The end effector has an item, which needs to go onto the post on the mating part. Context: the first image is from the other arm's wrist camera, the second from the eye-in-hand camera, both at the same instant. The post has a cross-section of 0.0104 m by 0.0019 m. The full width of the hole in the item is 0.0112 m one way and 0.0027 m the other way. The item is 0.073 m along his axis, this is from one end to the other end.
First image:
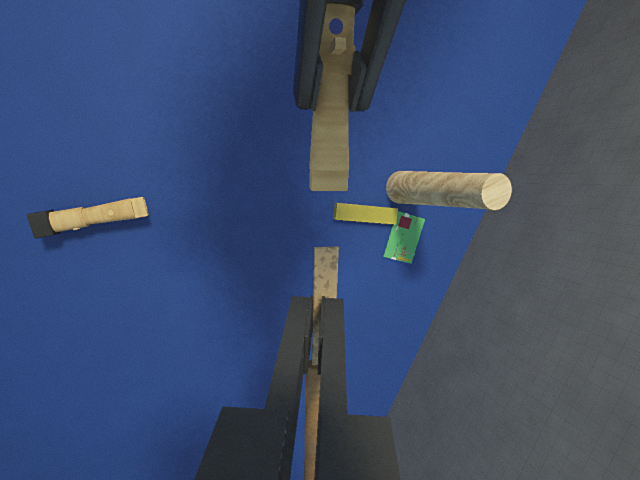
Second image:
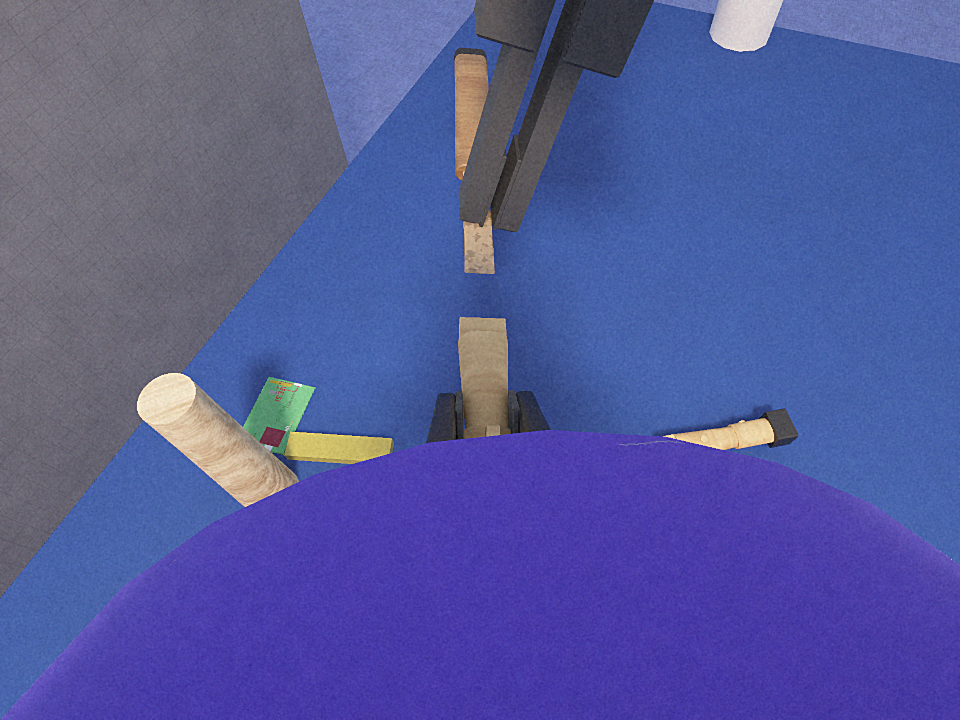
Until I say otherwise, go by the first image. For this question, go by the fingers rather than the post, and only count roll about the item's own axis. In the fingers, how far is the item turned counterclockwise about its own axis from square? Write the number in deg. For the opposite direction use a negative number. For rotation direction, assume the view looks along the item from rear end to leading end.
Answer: -4
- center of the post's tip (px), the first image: (326, 247)
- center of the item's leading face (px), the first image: (328, 189)
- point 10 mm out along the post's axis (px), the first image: (327, 224)
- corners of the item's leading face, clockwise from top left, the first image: (309, 188), (344, 188), (347, 190), (311, 191)
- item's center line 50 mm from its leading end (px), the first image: (332, 48)
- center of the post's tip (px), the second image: (479, 271)
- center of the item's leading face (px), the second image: (481, 323)
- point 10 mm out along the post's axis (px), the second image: (480, 291)
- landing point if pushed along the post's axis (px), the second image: (479, 271)
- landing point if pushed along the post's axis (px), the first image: (326, 247)
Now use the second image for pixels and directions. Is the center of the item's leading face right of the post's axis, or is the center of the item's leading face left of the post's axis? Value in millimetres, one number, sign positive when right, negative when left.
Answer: 0.0
